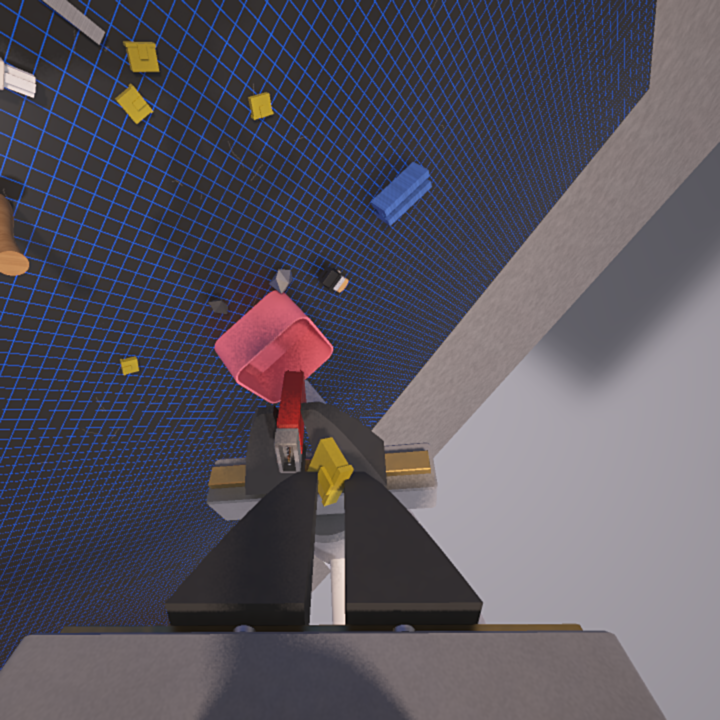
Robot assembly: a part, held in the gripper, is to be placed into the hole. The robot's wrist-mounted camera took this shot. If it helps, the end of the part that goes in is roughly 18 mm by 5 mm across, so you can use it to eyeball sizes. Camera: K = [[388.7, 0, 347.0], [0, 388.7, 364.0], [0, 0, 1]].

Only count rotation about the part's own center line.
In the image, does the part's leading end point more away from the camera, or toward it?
away

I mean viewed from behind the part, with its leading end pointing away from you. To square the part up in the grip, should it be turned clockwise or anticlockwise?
anticlockwise
